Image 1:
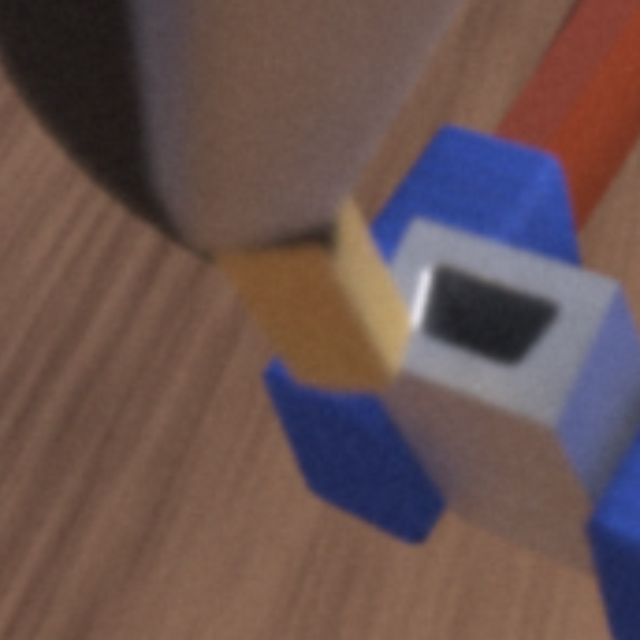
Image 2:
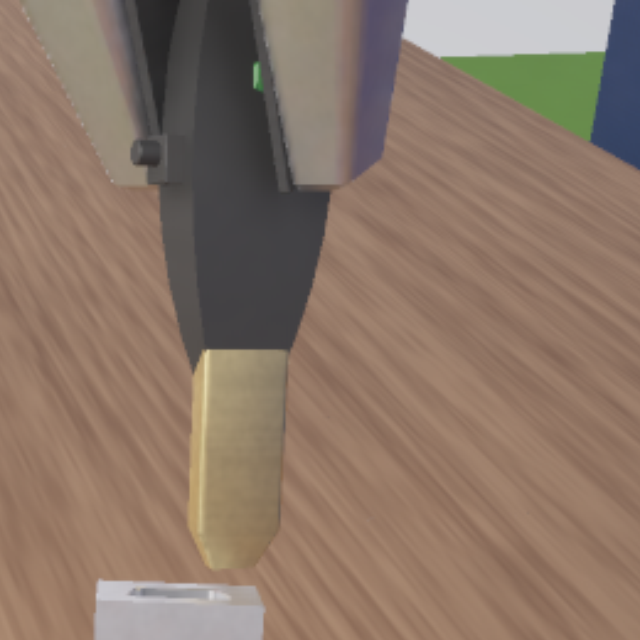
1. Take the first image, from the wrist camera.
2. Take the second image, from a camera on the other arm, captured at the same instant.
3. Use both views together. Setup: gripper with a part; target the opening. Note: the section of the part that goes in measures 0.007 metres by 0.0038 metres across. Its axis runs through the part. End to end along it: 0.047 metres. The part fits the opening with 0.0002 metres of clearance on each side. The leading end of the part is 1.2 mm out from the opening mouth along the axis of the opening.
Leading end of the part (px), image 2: (227, 566)
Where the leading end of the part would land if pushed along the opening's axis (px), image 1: (367, 385)
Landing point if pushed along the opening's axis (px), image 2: (227, 581)
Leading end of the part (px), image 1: (360, 375)
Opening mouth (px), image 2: (178, 592)
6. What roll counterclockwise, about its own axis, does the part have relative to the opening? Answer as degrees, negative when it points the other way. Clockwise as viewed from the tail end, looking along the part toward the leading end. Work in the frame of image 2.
23.8
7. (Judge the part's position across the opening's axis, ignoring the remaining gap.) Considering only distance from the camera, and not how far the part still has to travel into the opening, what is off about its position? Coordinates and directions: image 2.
It is too far from the camera
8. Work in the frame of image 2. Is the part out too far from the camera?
Yes
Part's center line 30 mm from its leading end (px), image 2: (246, 151)
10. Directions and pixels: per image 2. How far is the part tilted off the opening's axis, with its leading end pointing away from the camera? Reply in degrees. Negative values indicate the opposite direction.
1.1
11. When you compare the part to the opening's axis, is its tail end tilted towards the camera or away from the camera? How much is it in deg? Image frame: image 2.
Towards, 1.1°
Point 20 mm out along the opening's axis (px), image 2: (191, 310)
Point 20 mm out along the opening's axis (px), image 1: (374, 106)
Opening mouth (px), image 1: (479, 315)
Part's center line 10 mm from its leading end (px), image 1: (305, 281)
